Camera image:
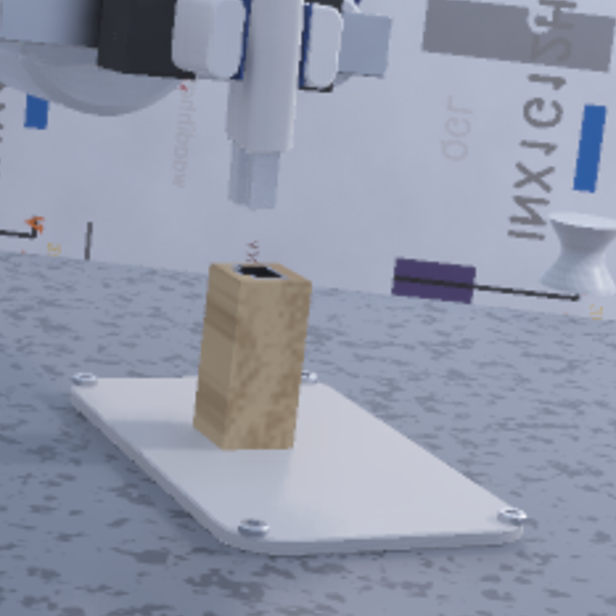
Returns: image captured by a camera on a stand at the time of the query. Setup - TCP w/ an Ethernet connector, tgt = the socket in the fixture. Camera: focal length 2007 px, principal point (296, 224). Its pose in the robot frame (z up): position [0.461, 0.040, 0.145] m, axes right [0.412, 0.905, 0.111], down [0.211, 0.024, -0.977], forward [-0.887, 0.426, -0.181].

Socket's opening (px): (260, 272)
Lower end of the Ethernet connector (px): (253, 200)
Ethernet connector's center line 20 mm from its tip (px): (259, 121)
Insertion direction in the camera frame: [-0.11, 0.98, 0.18]
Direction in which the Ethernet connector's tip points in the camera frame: [-0.09, 0.93, 0.37]
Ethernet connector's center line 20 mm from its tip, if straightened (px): (262, 118)
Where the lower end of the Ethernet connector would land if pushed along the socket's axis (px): (245, 270)
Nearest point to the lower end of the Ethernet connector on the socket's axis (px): (268, 202)

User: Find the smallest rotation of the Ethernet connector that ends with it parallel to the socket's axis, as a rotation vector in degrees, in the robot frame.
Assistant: [-6, -9, 0]

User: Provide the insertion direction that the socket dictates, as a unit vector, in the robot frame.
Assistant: [0.00, 0.00, -1.00]

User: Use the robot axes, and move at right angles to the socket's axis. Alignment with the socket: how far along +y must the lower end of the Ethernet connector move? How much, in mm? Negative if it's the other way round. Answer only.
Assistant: 3

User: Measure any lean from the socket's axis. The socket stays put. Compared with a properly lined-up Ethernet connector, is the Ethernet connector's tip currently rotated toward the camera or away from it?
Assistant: The tip is rotated 11° away from the camera.

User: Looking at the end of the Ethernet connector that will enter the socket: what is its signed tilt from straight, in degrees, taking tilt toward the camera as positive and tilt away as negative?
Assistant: -11°

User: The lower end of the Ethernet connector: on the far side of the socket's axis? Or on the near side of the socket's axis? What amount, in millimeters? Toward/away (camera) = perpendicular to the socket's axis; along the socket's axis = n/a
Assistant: Can't tell exactly from this view: probably between 9 mm to the near side and 4 mm to the far side. I'd look again from closer, or from another side.

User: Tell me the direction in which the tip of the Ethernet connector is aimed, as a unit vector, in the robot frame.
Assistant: [-0.16, 0.10, -0.98]
